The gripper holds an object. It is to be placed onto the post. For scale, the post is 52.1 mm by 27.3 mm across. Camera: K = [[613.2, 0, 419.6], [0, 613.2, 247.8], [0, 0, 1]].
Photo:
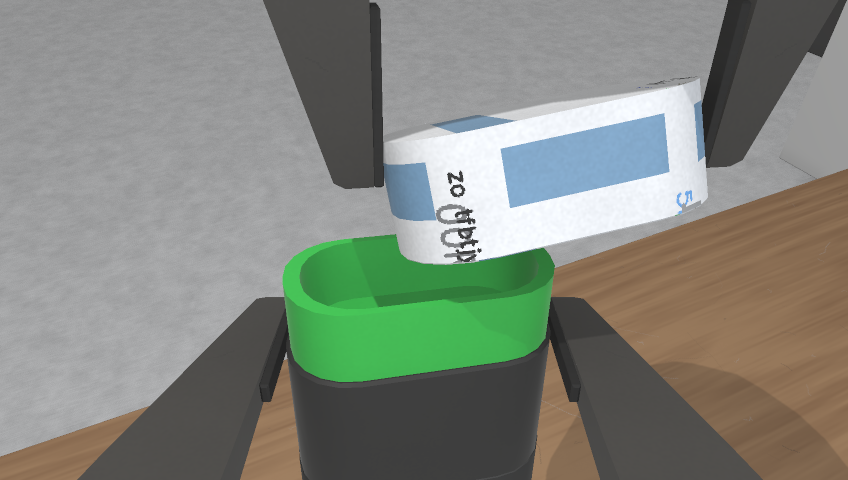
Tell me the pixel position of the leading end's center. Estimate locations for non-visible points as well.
(548, 219)
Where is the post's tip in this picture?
(420, 265)
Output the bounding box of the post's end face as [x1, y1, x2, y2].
[282, 227, 554, 315]
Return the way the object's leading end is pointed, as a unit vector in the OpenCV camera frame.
[0.19, 0.94, 0.27]
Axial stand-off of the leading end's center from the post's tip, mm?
9.2 mm
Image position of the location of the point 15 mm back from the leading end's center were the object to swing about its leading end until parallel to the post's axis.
(557, 143)
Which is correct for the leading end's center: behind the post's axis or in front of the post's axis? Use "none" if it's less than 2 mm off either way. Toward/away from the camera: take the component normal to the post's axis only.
behind
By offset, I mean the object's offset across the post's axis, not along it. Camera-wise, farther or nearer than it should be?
Farther
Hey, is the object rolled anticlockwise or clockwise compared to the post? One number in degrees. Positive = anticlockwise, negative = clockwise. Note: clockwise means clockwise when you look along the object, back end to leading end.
-3
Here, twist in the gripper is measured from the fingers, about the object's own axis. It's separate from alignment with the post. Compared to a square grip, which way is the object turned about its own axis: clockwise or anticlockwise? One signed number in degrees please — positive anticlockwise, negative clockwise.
-1
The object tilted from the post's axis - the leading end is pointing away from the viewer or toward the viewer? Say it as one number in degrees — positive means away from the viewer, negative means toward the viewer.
-12
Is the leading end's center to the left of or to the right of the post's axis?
right
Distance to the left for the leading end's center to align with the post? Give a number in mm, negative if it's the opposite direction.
23.7
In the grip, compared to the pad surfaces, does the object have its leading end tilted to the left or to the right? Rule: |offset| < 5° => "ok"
right
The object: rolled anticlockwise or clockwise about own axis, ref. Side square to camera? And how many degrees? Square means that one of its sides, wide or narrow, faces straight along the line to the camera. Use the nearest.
17° anticlockwise
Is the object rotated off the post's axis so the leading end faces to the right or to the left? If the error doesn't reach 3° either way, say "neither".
right
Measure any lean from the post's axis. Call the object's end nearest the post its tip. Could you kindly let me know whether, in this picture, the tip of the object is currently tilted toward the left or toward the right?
The tip is tilted toward the right.
